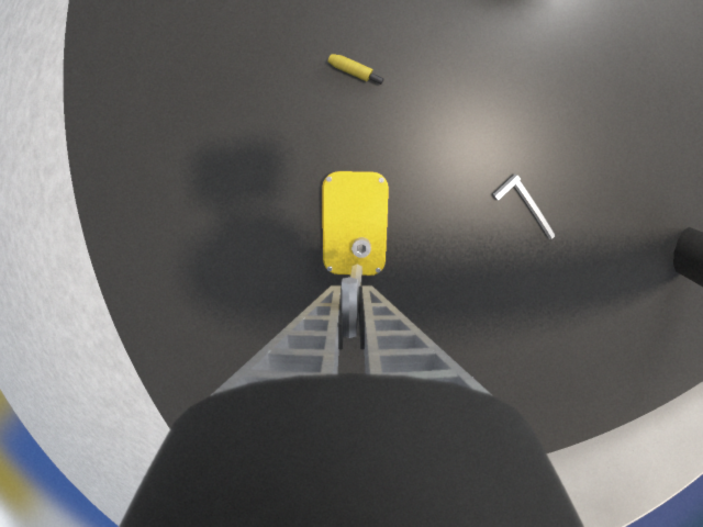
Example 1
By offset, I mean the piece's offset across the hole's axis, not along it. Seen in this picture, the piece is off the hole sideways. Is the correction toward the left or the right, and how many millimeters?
Toward the right, 1.4 mm
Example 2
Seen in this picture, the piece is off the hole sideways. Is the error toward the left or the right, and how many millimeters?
Toward the left, 1.4 mm
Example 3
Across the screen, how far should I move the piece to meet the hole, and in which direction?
1.4 mm to the right
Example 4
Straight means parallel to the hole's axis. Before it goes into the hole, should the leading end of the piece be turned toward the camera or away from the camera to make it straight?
away
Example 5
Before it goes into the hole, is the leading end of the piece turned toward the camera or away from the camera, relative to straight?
toward
